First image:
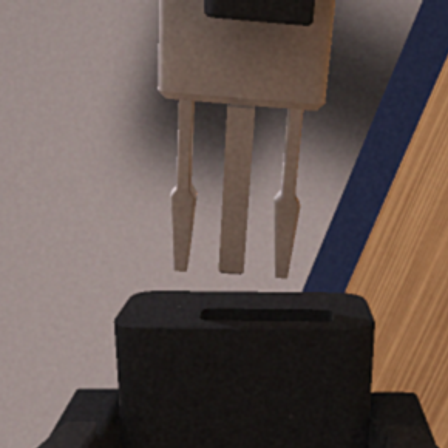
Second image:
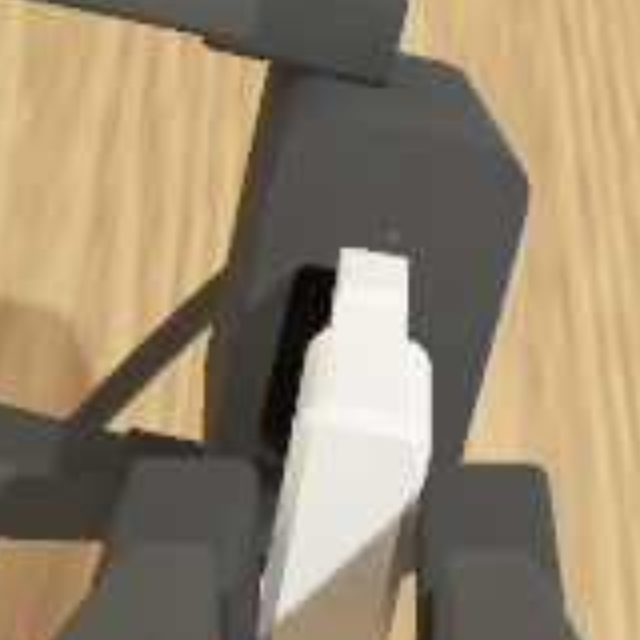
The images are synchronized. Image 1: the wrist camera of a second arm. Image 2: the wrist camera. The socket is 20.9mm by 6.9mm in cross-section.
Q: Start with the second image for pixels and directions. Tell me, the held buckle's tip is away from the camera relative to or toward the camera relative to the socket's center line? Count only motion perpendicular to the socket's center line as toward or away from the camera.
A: toward
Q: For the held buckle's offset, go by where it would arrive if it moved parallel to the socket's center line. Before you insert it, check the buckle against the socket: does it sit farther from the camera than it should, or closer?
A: Closer
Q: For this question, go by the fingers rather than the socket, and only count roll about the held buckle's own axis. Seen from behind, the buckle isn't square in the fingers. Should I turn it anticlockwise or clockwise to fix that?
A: anticlockwise
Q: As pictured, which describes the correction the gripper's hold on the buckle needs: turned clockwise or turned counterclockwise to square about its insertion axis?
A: It needs to be turned counterclockwise.
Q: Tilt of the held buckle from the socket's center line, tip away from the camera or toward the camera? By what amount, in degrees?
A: 2° toward
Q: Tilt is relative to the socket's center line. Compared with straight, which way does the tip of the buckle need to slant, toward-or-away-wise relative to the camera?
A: Away from the camera
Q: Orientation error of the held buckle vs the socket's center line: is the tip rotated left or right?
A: right
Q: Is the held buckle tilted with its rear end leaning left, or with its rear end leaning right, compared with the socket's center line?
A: left
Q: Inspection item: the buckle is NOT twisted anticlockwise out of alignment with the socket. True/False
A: False
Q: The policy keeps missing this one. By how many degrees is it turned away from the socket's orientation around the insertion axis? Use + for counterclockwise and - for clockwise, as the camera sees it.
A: 3°
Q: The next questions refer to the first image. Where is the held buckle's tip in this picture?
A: [231, 269]
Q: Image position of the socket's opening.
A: [266, 314]
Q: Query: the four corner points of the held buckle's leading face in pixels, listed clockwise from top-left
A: [176, 260], [285, 268], [287, 278], [173, 271]
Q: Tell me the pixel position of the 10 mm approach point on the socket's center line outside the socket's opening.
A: [267, 252]
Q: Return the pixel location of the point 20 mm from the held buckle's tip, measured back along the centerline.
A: [239, 138]
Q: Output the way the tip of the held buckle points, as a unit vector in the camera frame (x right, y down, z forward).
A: [-0.08, 0.90, 0.42]
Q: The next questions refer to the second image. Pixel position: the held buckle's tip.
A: [355, 352]
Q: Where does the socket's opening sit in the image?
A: [309, 384]
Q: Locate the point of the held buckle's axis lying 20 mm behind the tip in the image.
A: [346, 452]
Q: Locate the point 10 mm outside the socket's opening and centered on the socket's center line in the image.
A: [314, 424]
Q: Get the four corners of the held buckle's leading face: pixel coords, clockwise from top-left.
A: [341, 246], [409, 259], [368, 454], [304, 442]
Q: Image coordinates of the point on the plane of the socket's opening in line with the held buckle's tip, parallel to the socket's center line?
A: [350, 327]
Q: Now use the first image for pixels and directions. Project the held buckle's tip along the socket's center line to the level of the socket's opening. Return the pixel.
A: [231, 310]
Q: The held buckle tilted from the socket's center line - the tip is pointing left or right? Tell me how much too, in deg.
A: 4° left
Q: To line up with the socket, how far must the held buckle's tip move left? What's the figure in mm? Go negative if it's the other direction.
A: -5.6
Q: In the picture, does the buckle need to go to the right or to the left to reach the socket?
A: It needs to go to the right.
